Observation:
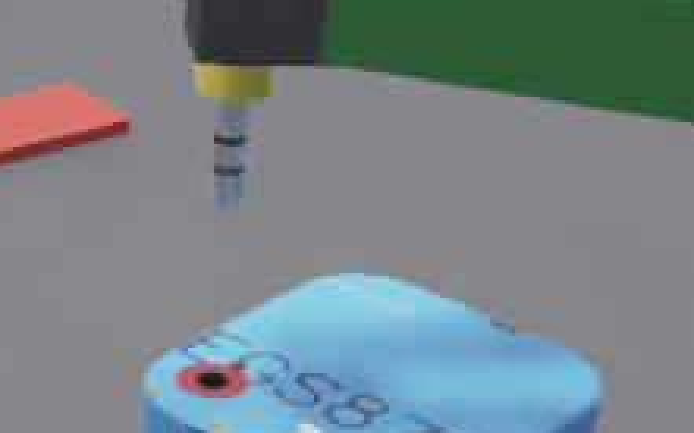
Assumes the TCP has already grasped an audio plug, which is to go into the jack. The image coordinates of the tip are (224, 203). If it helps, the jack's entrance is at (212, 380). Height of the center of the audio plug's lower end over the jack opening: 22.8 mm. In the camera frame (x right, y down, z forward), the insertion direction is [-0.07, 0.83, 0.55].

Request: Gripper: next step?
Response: It's lined up and straight, so push it straight in.

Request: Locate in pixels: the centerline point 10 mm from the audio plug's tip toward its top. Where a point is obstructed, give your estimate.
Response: (231, 121)

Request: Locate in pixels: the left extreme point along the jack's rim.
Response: (195, 379)

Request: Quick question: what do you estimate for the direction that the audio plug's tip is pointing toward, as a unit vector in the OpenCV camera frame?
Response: [-0.07, 0.83, 0.55]

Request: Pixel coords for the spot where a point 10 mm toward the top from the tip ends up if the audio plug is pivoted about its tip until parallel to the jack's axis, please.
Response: (231, 121)

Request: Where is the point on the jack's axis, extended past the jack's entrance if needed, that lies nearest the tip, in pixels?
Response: (226, 203)

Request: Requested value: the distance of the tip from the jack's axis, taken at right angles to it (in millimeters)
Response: 0
